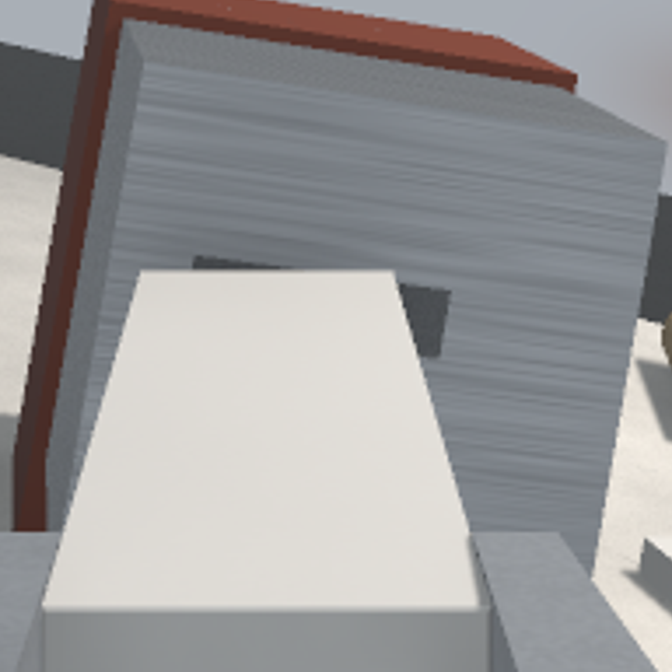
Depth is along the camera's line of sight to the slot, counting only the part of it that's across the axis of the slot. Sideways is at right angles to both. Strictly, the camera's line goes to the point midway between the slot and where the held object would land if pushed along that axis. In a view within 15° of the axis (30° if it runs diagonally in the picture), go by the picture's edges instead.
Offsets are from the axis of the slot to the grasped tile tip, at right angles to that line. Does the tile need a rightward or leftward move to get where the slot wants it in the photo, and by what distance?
Rightward, 4.6 mm
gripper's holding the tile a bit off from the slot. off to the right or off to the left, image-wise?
to the left
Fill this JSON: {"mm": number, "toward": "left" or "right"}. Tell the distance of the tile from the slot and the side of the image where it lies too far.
{"mm": 4.6, "toward": "left"}
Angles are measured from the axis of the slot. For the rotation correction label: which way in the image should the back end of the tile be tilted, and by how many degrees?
Right, 7°
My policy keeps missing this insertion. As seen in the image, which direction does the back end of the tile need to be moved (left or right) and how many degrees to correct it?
Right, 7 degrees
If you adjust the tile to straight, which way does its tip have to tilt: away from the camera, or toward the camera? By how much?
Toward the camera, 5 degrees
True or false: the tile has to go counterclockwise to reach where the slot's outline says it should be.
False.
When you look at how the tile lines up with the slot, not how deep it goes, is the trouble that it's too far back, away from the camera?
No
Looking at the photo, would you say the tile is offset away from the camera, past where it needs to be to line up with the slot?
No
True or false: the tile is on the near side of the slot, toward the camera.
True
